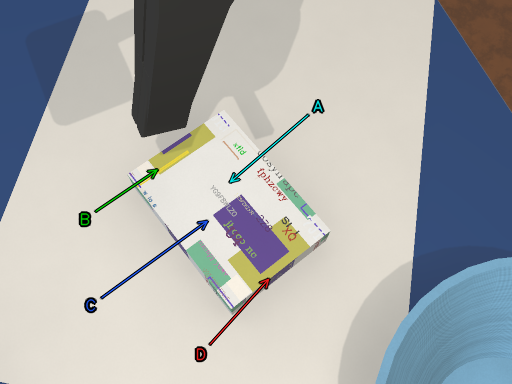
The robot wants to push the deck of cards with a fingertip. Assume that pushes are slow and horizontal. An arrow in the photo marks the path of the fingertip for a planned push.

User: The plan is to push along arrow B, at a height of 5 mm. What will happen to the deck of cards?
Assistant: It slides, and turns clockwise by about 20° (seen from above).

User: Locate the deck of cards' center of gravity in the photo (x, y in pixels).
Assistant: (227, 207)
